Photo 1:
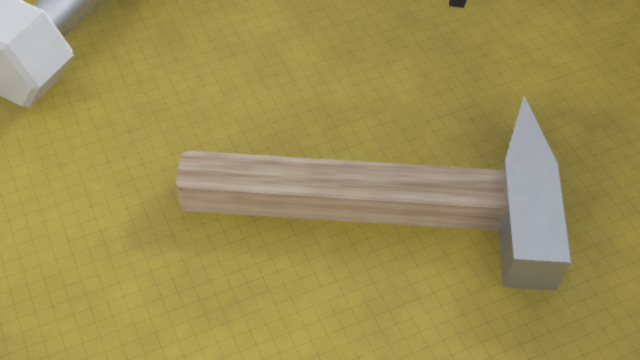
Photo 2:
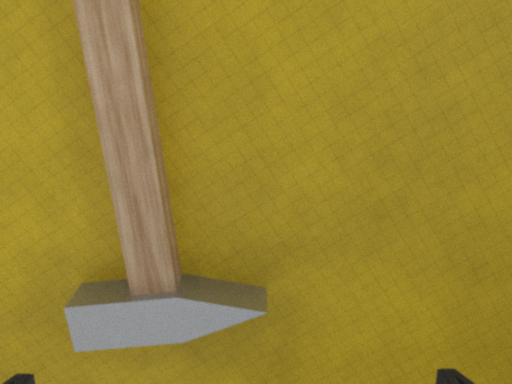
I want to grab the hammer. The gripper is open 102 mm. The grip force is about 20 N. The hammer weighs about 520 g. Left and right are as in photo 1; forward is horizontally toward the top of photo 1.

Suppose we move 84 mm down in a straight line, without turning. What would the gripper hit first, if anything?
Nothing
